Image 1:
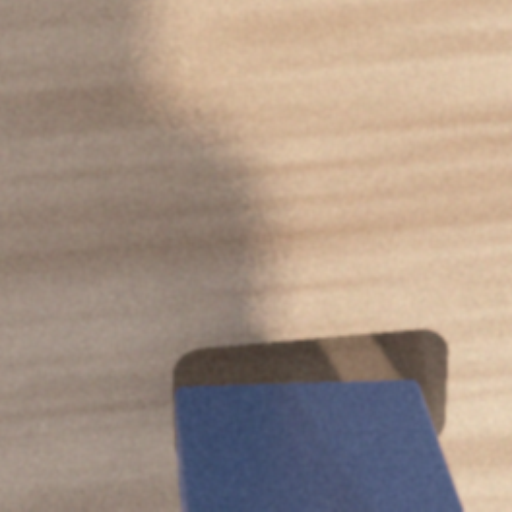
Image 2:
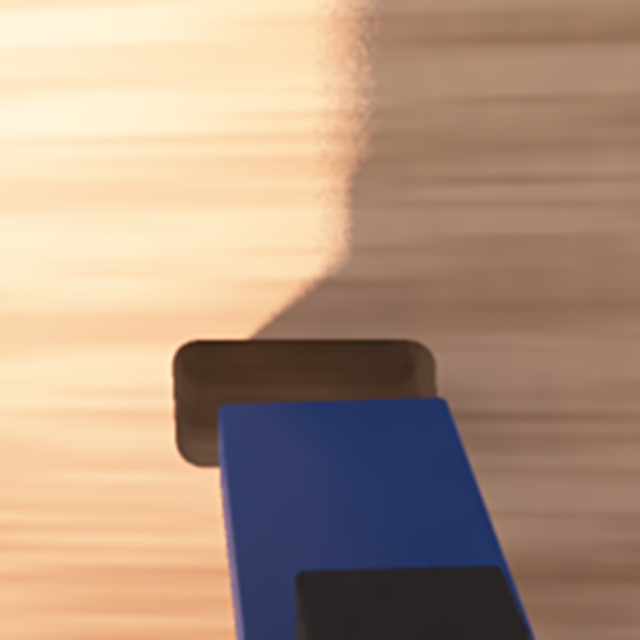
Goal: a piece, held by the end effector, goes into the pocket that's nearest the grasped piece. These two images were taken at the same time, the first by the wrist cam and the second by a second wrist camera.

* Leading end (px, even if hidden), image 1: (295, 423)
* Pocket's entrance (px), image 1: (310, 399)
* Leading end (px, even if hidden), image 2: (331, 438)
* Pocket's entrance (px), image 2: (303, 404)
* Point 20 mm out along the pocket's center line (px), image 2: (325, 596)
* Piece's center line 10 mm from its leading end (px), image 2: (355, 542)
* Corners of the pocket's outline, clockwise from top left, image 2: (170, 339), (436, 339), (438, 471), (176, 468)
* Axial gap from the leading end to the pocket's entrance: 3 mm
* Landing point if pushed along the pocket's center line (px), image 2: (327, 414)
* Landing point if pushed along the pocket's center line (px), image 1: (286, 392)
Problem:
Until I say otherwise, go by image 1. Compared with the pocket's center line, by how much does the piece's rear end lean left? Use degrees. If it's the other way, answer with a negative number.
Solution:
3
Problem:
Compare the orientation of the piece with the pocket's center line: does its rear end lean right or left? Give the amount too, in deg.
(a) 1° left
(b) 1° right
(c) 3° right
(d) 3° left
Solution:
d
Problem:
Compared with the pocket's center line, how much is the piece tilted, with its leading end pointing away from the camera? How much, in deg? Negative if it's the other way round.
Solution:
6
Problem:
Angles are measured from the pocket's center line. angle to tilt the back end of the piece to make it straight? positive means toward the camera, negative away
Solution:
-6°
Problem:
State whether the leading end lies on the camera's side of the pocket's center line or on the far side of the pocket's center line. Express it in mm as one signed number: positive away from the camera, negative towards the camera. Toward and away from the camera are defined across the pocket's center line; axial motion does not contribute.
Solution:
-1
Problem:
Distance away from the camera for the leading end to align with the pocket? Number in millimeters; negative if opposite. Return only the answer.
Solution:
1
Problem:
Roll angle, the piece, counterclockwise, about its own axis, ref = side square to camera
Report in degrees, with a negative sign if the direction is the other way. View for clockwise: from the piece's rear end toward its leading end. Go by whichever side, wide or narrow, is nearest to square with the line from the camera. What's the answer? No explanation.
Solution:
-10
